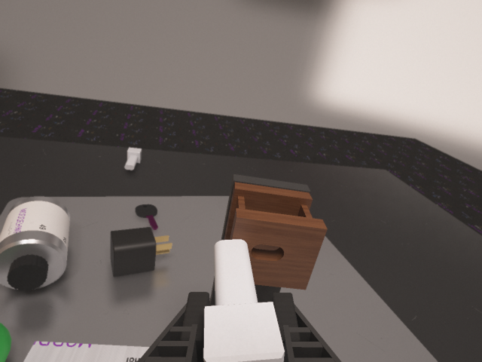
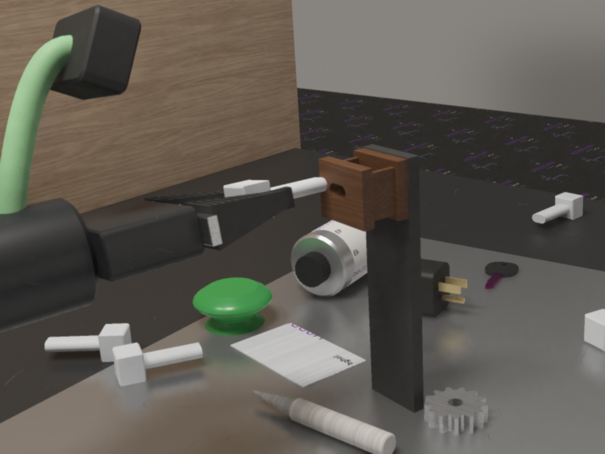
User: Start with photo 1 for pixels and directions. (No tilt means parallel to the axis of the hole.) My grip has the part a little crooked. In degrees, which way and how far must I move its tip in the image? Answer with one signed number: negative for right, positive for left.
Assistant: -3°
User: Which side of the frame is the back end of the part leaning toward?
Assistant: Right
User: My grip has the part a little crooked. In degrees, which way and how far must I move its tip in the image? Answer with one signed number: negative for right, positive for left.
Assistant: -3°
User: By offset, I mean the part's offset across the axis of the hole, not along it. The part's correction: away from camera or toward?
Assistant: Away from the camera.
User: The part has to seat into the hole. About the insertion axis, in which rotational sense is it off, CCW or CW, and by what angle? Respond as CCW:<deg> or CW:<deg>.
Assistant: CCW:10
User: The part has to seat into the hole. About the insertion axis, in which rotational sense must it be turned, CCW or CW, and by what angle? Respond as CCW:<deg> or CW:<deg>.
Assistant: CW:10
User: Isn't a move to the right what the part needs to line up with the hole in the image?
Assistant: Yes
